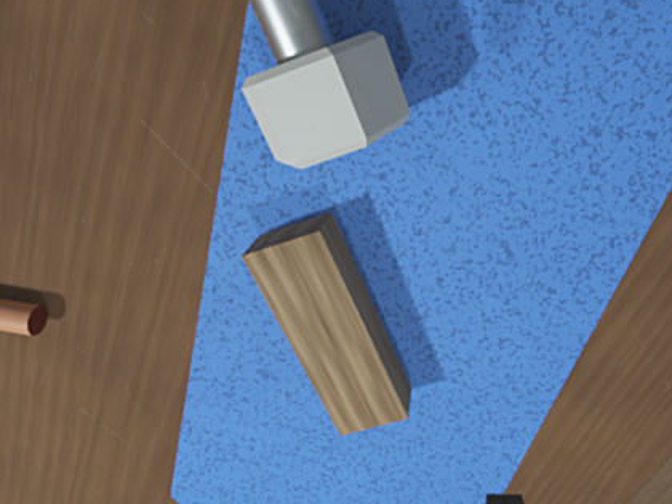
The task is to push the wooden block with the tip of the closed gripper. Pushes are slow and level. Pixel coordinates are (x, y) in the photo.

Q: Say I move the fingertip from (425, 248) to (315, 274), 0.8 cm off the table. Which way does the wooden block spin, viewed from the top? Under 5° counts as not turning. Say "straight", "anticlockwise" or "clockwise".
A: anticlockwise
